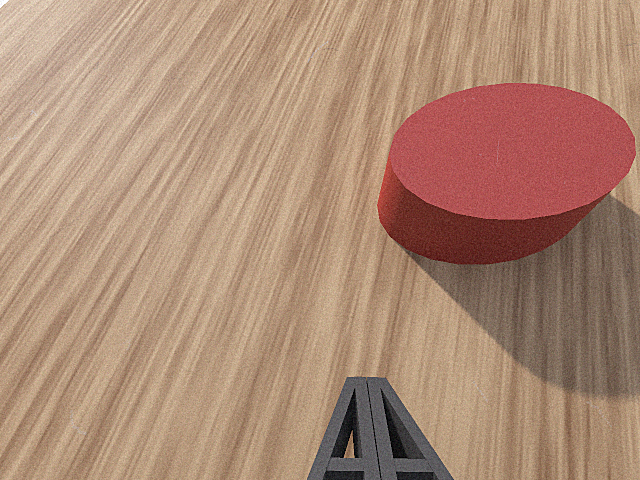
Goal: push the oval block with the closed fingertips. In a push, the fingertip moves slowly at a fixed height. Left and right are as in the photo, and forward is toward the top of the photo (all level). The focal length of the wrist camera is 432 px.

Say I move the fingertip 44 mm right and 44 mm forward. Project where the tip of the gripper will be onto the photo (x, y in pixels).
[532, 215]

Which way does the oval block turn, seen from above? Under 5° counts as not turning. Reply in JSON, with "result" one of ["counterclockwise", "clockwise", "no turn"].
{"result": "counterclockwise"}
